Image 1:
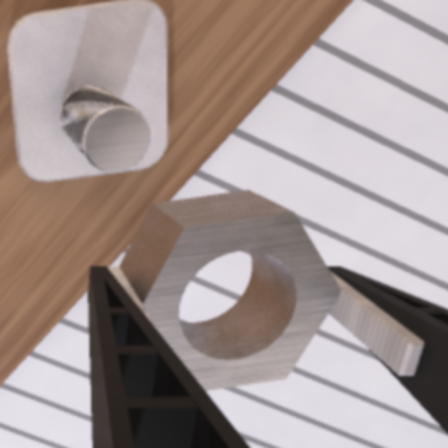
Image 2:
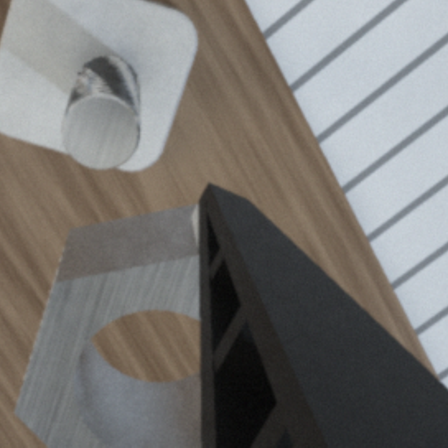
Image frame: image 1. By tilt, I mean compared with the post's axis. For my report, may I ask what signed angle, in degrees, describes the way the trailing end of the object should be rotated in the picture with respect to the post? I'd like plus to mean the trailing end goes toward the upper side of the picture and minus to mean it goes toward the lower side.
-2.6°

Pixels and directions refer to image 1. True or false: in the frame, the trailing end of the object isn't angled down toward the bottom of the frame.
True

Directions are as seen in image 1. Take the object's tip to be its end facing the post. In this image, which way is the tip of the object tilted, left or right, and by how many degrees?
Left, 2.6 degrees

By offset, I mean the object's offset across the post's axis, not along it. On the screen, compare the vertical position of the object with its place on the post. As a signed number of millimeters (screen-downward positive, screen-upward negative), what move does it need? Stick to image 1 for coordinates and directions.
-12.2 mm
